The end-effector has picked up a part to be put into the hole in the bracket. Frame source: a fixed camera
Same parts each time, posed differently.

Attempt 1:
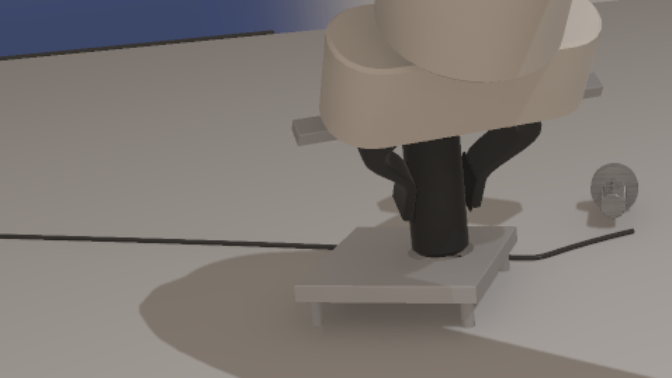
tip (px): (440, 249)
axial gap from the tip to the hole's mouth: 0.1 mm

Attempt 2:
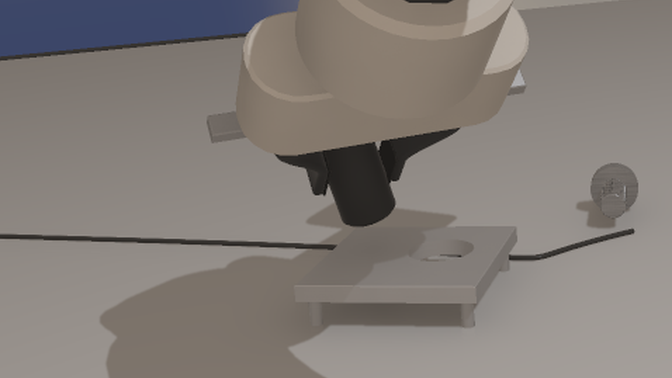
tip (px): (370, 215)
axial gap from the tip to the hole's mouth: 14.1 mm

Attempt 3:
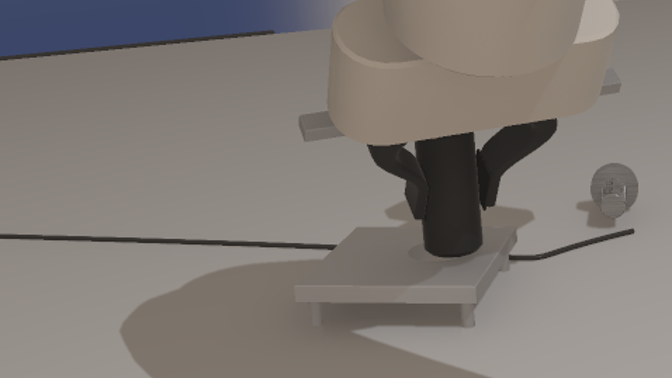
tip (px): (454, 249)
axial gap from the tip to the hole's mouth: 4.2 mm

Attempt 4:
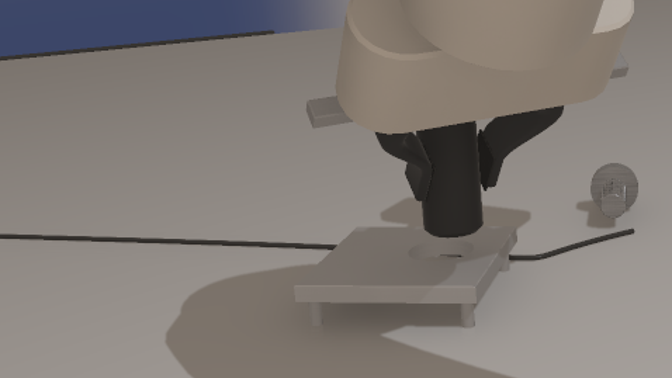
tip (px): (453, 230)
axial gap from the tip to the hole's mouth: 13.5 mm

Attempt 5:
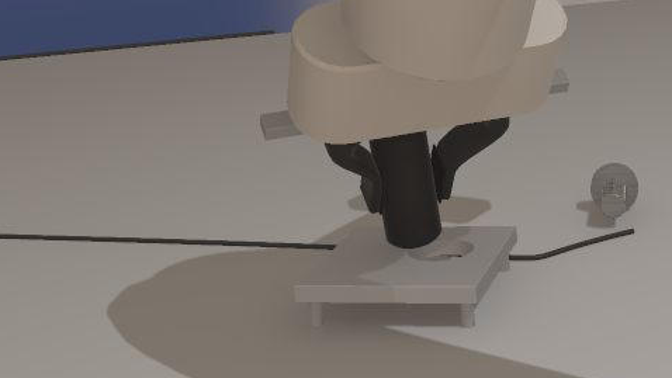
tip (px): (414, 237)
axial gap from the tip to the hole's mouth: 2.8 mm

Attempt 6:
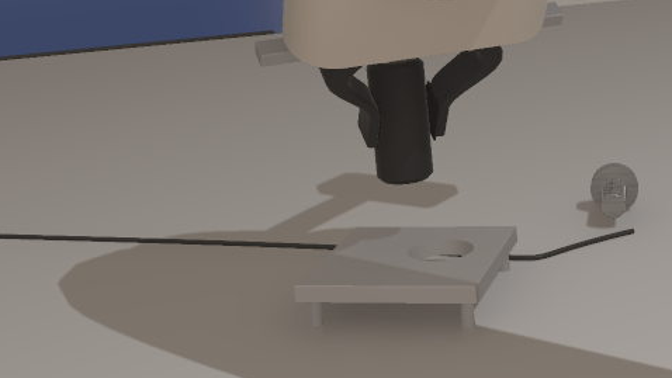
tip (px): (405, 178)
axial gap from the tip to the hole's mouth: 27.7 mm

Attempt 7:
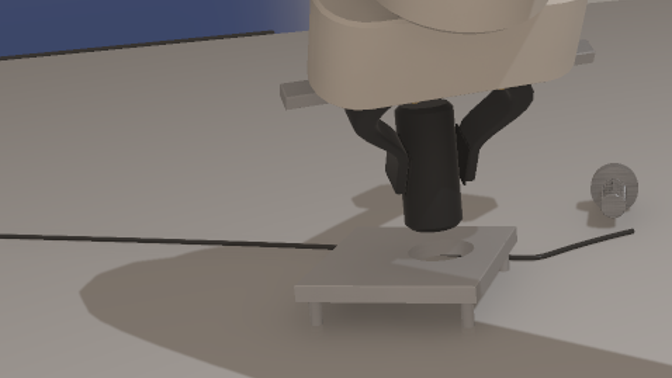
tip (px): (434, 225)
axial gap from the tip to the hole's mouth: 12.6 mm

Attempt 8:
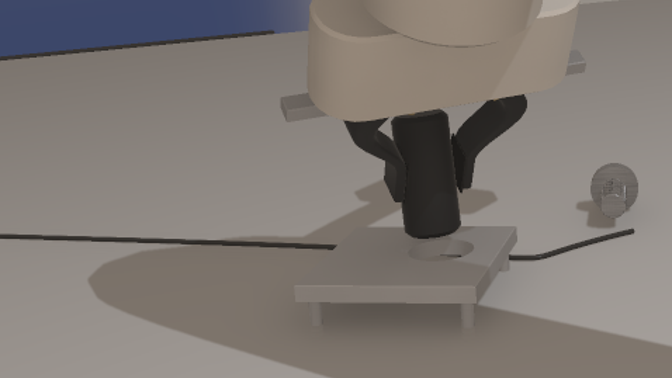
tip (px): (433, 232)
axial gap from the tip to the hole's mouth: 5.6 mm
